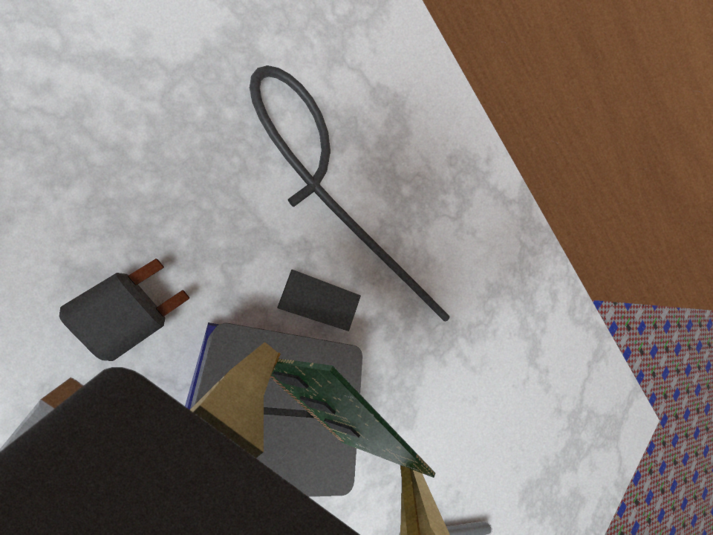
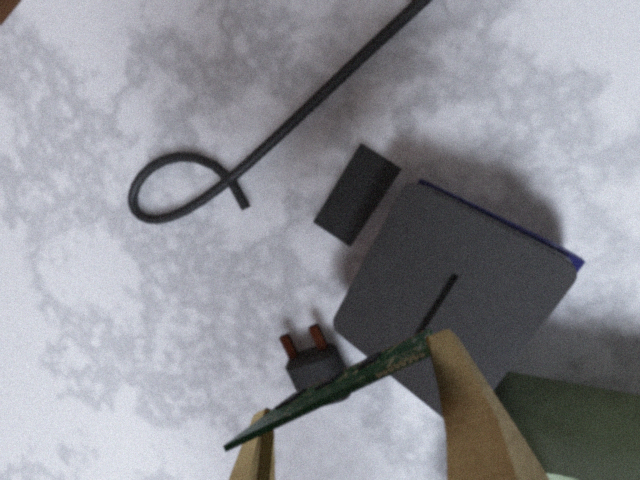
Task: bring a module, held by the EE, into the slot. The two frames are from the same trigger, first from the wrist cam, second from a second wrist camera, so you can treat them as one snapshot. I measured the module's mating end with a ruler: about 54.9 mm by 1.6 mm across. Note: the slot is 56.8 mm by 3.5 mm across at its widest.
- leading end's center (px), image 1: (300, 402)
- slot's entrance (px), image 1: (265, 410)
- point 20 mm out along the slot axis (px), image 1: (275, 412)
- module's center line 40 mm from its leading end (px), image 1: (377, 424)
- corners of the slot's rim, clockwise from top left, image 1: (208, 402), (315, 411), (314, 418), (206, 410)
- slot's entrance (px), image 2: (424, 323)
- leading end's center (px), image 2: (359, 364)
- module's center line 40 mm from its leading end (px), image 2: (324, 398)
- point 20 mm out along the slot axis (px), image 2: (411, 334)
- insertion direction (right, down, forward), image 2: [0.53, -0.05, 0.85]
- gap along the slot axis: 61 mm
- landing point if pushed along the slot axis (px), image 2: (413, 322)
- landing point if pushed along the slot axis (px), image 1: (261, 400)
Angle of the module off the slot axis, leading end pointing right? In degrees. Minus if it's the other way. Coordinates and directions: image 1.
-15
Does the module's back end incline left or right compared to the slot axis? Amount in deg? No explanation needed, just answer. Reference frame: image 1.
right, 15 deg
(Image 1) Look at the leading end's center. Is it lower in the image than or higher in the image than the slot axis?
higher
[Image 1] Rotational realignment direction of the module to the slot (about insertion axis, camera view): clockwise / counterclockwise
counterclockwise
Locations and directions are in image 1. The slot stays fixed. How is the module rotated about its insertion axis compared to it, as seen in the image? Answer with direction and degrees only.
clockwise 29 degrees
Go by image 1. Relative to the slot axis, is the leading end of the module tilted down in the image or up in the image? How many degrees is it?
up, 8 deg
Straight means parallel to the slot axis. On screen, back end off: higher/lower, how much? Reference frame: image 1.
Lower, 8°
